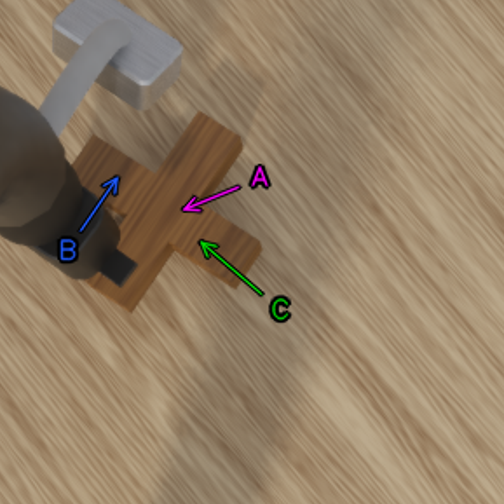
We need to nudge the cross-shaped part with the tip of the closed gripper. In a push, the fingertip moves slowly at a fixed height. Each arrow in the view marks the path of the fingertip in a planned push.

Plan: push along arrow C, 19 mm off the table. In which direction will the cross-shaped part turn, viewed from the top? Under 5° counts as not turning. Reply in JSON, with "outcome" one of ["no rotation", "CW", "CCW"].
{"outcome": "no rotation"}
